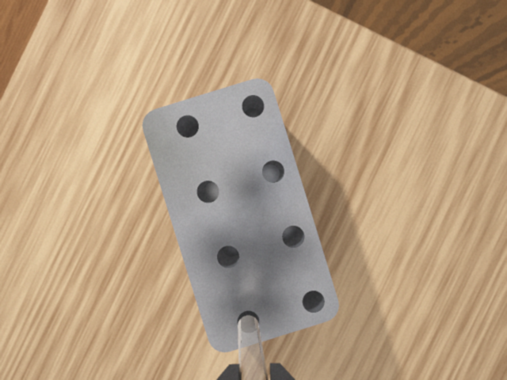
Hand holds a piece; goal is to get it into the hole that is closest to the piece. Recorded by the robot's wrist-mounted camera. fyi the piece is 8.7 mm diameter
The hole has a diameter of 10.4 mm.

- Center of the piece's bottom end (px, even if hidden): (248, 325)
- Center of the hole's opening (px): (248, 321)
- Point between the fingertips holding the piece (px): (254, 371)
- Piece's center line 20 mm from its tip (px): (250, 345)
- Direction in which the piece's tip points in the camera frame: [-0.05, -0.01, 1.00]
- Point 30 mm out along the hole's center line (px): (247, 350)
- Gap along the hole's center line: 17.2 mm
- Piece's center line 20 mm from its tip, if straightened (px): (247, 345)
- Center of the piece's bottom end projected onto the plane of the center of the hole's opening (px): (248, 311)

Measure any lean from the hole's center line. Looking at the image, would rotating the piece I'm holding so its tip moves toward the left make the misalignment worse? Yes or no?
Yes

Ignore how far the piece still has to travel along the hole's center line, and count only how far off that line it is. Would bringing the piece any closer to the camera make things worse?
Yes
